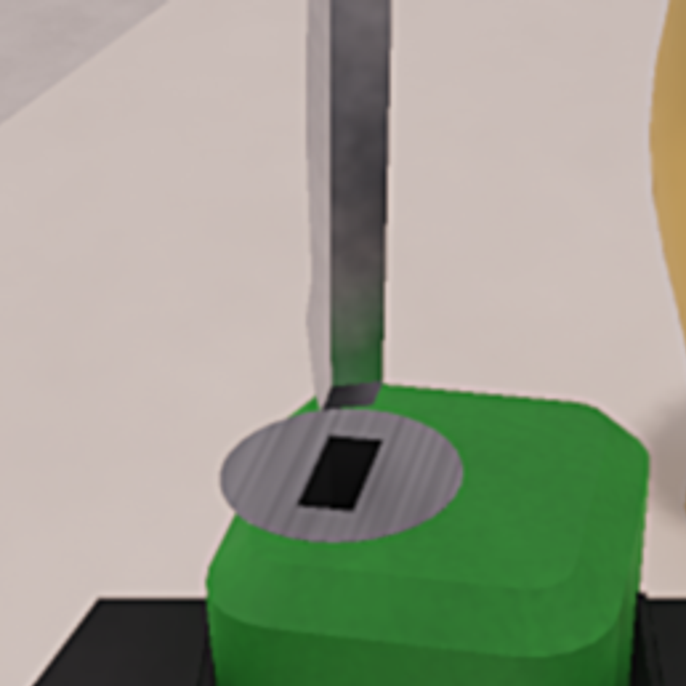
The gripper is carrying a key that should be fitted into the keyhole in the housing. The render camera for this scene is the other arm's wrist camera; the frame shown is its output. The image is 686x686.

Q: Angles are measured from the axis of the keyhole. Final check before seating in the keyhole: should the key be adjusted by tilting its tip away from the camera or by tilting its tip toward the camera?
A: It should be adjusted by tilting its tip 3° toward the camera.

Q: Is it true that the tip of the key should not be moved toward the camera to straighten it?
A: No

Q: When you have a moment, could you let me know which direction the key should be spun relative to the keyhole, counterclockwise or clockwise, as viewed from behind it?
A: Clockwise

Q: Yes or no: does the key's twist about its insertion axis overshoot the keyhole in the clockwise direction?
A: No

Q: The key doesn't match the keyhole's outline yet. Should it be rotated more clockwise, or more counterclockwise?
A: It should be rotated more clockwise.

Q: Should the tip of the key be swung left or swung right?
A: It should be swung right.

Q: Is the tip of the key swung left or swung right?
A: It's swung left.

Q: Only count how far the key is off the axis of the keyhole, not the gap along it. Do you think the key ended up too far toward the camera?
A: No

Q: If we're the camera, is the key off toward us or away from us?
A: away from us

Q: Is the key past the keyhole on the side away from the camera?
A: Yes
